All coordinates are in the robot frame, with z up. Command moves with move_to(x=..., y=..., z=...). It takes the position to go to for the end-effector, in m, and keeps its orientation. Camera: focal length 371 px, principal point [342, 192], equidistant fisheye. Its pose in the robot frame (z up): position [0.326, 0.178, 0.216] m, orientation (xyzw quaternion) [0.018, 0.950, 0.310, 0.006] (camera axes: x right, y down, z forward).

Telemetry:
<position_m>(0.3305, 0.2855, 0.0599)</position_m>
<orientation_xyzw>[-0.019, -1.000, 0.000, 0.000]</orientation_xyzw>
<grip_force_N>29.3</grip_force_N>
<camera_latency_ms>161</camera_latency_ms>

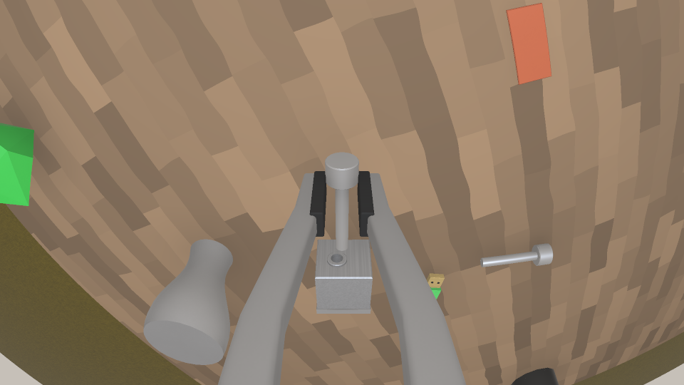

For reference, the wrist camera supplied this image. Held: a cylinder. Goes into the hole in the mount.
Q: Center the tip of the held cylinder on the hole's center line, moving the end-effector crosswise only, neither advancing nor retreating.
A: move_to(x=0.3335, y=0.2854, z=0.0582)
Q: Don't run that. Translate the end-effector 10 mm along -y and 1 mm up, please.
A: move_to(x=0.3305, y=0.2755, z=0.0609)
